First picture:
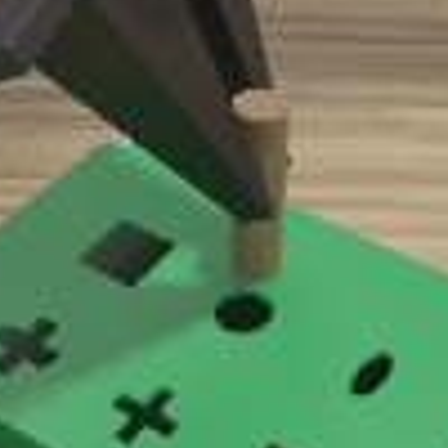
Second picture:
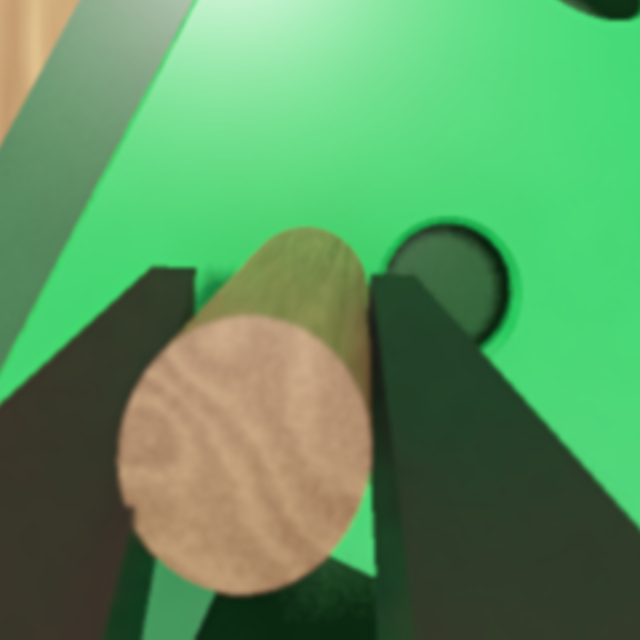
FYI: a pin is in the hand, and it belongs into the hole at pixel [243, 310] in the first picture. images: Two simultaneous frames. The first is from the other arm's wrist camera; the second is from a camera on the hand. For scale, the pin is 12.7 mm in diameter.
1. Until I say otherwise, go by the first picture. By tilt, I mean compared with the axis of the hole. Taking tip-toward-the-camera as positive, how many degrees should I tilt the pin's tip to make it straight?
-3.1 degrees

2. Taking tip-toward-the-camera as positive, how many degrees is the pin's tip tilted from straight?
3.1 degrees

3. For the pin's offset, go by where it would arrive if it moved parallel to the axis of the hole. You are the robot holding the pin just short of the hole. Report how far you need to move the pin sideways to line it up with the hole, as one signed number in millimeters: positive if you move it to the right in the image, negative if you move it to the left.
-4 mm

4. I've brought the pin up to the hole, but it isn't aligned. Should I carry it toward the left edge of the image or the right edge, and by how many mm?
The left edge, 4 mm

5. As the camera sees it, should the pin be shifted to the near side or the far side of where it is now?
the near side

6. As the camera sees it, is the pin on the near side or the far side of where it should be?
the far side

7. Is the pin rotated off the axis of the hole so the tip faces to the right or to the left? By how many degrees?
Left, 4.7 degrees

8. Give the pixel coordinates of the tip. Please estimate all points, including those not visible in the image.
(256, 263)

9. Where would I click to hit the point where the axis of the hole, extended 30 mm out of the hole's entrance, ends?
(235, 217)

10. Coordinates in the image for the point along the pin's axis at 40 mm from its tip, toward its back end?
(260, 130)

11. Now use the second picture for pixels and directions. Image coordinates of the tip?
(304, 293)

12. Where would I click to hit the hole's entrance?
(449, 293)

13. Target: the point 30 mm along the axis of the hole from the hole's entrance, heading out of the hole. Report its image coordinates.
(518, 396)

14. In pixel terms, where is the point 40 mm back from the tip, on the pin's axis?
(260, 410)

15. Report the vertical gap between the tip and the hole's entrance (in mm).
1 mm

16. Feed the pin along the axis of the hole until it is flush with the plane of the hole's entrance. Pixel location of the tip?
(304, 291)

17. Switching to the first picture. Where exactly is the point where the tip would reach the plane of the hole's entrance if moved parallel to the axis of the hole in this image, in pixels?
(256, 265)

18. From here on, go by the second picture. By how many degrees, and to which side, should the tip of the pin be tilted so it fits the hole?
4.2° to the left

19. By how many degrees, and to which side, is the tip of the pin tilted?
4.2° to the right

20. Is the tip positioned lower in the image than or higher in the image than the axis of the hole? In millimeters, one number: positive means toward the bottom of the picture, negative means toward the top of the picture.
0

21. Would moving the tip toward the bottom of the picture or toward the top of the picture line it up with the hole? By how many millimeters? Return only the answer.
0 mm
